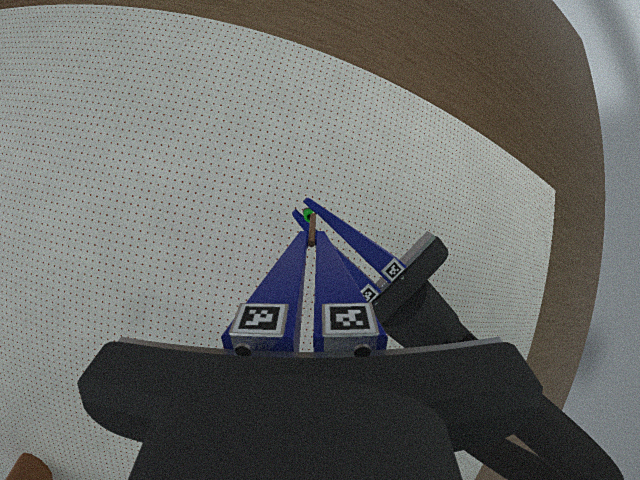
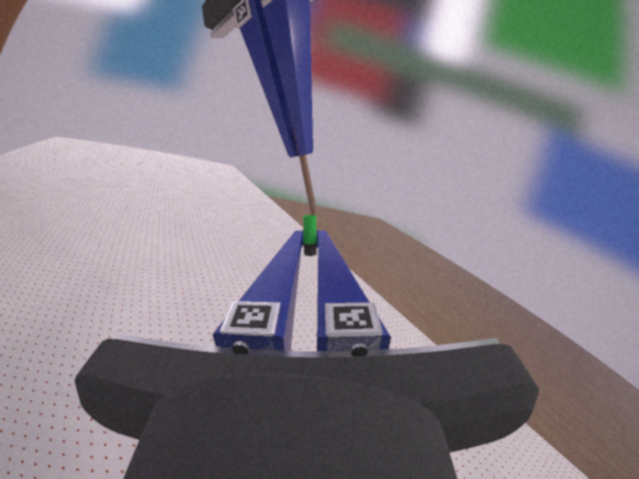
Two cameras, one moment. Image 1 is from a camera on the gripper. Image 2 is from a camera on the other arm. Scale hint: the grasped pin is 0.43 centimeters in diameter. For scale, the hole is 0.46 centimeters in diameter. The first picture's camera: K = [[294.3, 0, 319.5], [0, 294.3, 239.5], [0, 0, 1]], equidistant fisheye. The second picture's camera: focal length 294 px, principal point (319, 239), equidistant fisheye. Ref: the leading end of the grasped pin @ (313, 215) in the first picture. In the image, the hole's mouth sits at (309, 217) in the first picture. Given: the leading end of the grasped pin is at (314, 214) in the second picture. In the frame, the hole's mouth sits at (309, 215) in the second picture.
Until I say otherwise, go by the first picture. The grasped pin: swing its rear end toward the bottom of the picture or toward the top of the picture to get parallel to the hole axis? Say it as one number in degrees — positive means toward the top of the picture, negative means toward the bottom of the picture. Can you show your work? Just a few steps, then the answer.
Tip at (313, 215)
50 mm back along its center line: (311, 242)
If it were straight, that would be at (321, 230)
The difference has a component of 12.2 px toward the bottom of the picture
At about 1.66 px/mm, that's 12.2 / 1.66 = 7.3 mm
Its rear end leans asin(7.3 / 50) = 8° that way, so its tip points toward the top of the picture
Answer: 8
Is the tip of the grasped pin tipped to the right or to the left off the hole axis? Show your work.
Tip at (313, 215)
50 mm back along its center line: (311, 242)
If it were straight, that would be at (321, 230)
The difference has a component of 9.6 px to the left
At about 1.7 px/mm, that's 9.6 / 1.7 = 5.6 mm
Its rear end leans asin(5.6 / 50) = 6° that way, so its tip points to the right
Answer: Right
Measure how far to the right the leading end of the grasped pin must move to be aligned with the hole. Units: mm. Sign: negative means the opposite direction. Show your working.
Tip at (313, 215), hole at (309, 217)
Gap along the axis ≈ 1.0 mm
Pushed straight in, it lands at (313, 215)
Its miss has a component of 3.2 px to the right
Scale that way ≈ 1.33 px/mm
Offset = 3.2 / 1.33 = 2.4 mm
Answer: -2.4
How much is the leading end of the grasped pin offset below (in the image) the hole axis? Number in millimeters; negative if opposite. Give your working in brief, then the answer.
Tip at (313, 215), hole at (309, 217)
Gap along the axis ≈ 1.0 mm
Pushed straight in, it lands at (313, 215)
Its miss has a component of 1.9 px toward the top of the picture
Scale that way ≈ 1.31 px/mm
Offset = 1.9 / 1.31 = 1.5 mm
Answer: -1.5
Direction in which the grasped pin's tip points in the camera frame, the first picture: [0.00, -0.39, 0.92]
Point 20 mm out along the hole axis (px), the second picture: (309, 182)
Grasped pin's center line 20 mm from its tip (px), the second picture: (307, 181)
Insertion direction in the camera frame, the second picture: [0.01, 0.96, 0.26]
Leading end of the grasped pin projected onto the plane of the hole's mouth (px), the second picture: (314, 216)
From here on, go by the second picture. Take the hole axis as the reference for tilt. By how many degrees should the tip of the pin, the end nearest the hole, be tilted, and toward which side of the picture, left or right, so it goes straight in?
11° to the left
